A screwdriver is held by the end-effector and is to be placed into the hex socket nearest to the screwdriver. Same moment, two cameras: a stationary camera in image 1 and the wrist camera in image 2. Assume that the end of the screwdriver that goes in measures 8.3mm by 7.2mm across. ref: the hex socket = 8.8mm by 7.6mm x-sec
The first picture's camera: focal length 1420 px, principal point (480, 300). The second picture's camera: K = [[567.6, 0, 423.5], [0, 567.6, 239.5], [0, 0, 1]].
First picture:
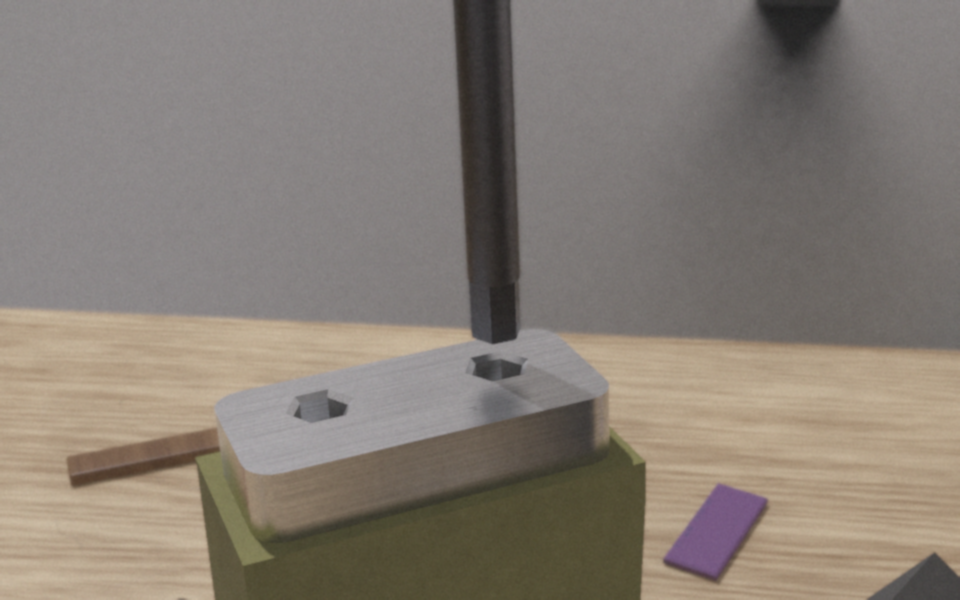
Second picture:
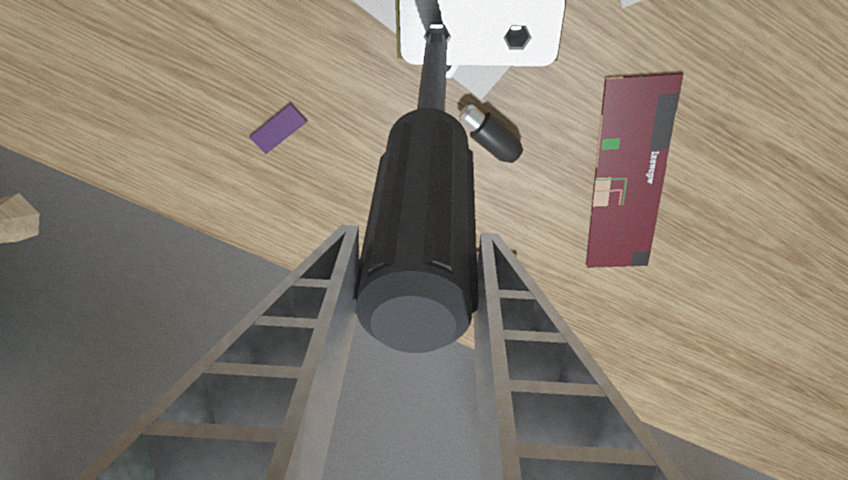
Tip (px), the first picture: (496, 334)
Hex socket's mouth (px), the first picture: (496, 365)
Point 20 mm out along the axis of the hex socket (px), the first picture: (491, 248)
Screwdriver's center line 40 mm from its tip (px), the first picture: (485, 86)
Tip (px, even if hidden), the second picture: (436, 42)
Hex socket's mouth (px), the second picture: (437, 36)
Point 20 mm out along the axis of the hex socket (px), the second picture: (435, 58)
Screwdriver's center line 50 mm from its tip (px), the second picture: (431, 107)
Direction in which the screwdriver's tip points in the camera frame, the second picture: [0.05, -0.64, 0.76]
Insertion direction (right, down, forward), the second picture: [0.05, -0.65, 0.76]
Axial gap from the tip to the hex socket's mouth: 5.4 mm
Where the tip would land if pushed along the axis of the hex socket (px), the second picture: (436, 36)
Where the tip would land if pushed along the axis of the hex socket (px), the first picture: (497, 365)
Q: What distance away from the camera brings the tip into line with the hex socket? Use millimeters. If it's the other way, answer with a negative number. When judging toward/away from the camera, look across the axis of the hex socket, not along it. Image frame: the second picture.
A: 0.0
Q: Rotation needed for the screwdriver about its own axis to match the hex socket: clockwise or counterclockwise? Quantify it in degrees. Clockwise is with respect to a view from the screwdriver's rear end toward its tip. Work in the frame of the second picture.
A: Counterclockwise, 2.0°
